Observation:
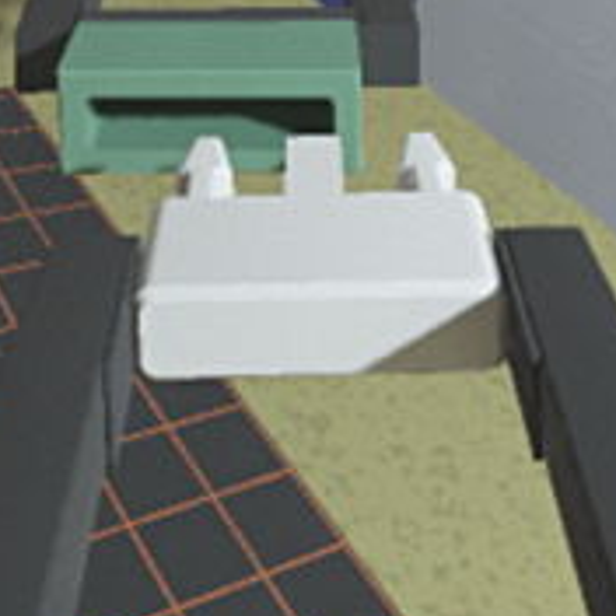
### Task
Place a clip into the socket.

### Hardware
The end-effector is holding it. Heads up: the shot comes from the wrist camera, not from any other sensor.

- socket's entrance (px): (209, 123)
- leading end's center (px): (313, 160)
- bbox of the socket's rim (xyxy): [82, 95, 335, 150]
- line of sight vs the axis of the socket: 26°
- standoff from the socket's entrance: 11.6 mm
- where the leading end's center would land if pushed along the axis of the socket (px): (312, 117)
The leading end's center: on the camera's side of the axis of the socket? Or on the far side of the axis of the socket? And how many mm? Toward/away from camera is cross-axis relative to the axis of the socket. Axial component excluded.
camera's side, 1.7 mm
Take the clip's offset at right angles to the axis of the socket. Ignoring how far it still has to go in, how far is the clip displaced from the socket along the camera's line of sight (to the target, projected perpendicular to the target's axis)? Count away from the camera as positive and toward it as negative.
-1.7 mm
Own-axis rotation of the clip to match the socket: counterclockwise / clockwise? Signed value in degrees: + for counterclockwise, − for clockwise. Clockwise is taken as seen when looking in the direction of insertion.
-1
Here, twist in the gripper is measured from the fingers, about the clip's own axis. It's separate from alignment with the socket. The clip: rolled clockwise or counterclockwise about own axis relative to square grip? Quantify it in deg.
0°
